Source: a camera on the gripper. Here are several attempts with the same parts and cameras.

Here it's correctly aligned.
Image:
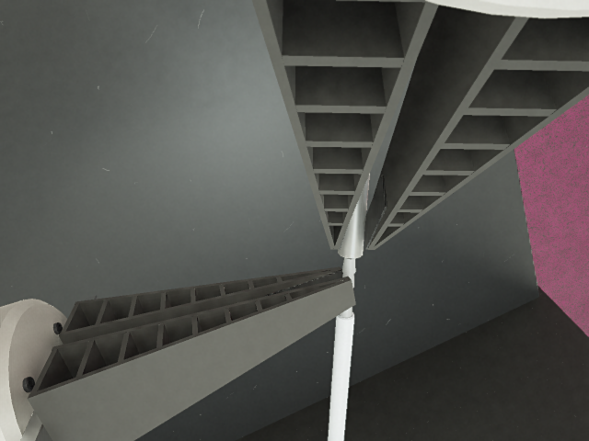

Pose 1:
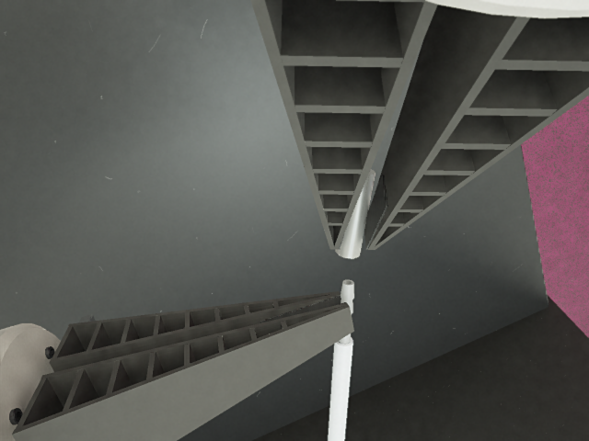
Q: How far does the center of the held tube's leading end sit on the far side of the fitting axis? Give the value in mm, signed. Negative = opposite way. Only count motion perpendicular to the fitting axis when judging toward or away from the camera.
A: +8.7

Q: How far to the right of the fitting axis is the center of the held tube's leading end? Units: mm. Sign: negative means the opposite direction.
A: -1.3

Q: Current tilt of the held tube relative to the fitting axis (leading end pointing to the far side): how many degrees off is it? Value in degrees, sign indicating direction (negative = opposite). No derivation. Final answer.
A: +2

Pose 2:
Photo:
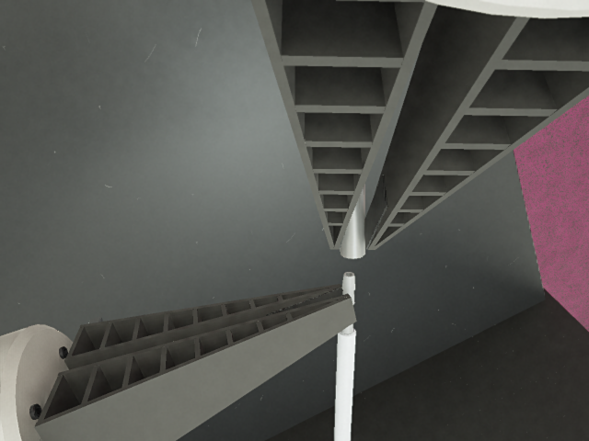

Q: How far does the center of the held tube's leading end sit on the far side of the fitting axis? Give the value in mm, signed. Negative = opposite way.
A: +0.9

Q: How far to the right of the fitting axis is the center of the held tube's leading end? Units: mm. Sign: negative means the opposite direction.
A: +1.1

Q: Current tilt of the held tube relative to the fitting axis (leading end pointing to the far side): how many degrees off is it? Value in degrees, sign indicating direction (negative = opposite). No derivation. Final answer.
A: -1

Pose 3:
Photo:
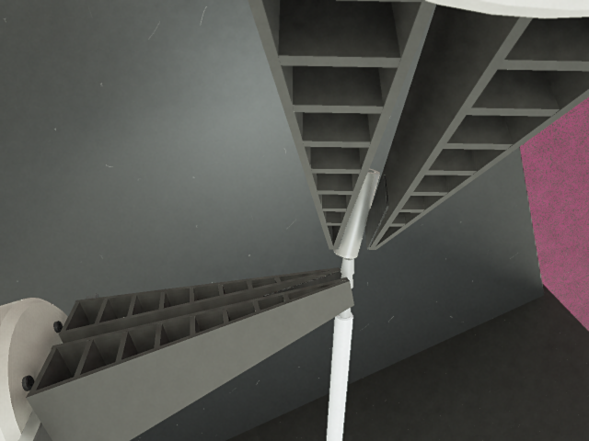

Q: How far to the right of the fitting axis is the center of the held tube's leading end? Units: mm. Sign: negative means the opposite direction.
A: -1.6

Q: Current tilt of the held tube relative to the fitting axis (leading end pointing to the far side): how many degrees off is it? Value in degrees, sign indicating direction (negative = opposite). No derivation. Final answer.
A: -4

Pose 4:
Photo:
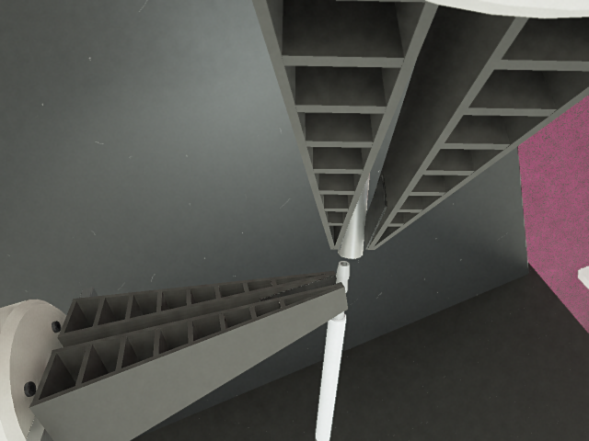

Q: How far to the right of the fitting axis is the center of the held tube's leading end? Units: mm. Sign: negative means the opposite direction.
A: +2.0

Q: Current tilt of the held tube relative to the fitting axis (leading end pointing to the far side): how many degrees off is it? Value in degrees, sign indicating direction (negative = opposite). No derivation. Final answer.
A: -6

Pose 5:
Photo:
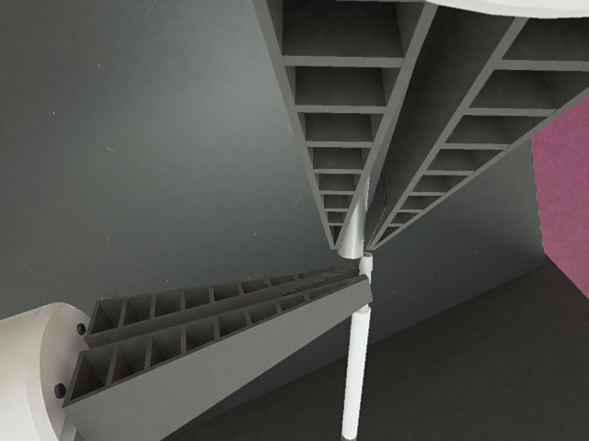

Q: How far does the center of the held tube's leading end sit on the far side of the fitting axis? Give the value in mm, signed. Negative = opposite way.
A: -1.4

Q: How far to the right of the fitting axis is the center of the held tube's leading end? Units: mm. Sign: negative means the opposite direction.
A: -7.1

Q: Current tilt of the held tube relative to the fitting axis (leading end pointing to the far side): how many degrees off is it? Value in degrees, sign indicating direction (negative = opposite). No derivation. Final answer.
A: -6

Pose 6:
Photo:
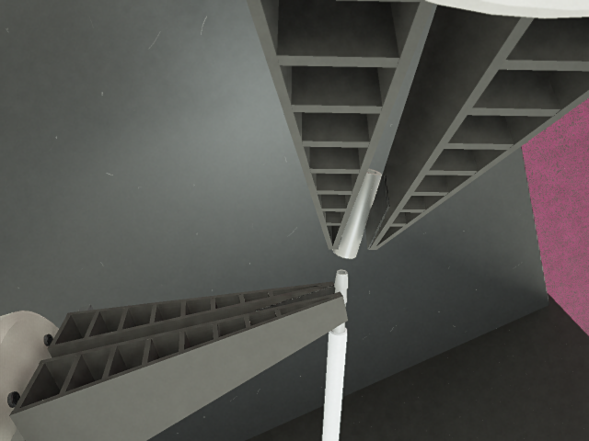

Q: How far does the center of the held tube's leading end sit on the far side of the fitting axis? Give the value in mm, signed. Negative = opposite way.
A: +5.0

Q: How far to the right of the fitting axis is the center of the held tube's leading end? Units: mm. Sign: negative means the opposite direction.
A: +0.2

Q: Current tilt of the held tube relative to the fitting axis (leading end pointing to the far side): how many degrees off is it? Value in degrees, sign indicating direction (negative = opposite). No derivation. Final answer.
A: -2

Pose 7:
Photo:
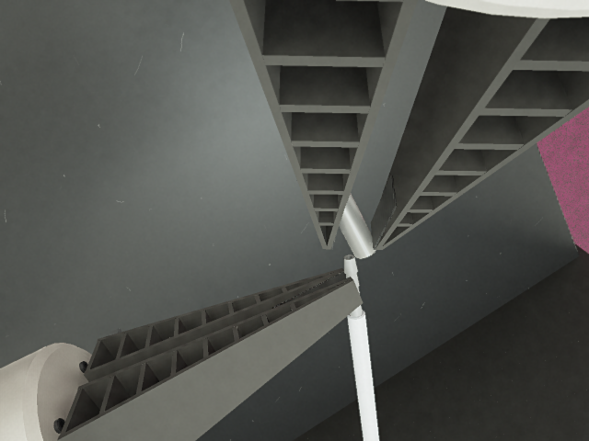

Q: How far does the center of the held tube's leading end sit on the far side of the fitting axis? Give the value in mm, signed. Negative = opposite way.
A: +0.9

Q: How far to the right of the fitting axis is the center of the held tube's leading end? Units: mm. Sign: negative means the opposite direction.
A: +7.4

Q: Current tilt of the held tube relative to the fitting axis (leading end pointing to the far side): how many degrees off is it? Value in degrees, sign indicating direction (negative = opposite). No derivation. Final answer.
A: +3
